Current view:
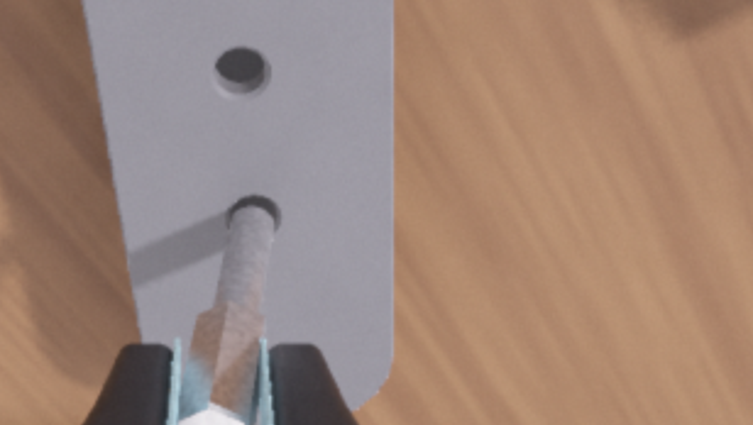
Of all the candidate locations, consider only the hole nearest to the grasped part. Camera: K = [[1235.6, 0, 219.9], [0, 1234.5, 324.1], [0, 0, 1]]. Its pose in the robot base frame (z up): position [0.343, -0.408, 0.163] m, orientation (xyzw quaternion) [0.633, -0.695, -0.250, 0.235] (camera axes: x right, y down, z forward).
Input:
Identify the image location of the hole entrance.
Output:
(253, 218)
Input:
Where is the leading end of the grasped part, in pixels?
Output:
(252, 224)
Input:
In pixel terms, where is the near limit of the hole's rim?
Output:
(252, 198)
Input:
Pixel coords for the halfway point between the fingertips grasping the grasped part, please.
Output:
(220, 373)
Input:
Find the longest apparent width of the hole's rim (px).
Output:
48 px
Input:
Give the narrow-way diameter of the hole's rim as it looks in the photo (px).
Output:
39 px
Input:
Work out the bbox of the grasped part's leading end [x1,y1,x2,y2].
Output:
[230, 206, 274, 242]
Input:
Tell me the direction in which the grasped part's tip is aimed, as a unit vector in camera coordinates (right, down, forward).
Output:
[0.13, -0.64, 0.76]
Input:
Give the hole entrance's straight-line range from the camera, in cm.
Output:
17.2 cm
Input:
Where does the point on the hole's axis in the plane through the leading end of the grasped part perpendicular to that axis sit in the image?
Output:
(253, 224)
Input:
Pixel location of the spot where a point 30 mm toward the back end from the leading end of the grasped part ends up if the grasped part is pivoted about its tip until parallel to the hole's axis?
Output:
(260, 371)
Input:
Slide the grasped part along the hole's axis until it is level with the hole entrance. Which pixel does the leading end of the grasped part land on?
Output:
(252, 218)
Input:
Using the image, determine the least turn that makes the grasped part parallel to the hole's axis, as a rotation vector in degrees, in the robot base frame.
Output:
[8, -1, 0]
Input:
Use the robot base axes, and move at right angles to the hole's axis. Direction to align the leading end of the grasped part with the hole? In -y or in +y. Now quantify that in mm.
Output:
0 mm
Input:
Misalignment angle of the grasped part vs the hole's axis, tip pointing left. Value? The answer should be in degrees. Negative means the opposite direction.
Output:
-8
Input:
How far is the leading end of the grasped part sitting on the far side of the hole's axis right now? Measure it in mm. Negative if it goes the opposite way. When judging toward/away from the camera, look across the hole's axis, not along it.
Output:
0
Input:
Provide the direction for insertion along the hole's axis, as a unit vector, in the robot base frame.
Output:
[0.00, 0.00, -1.00]
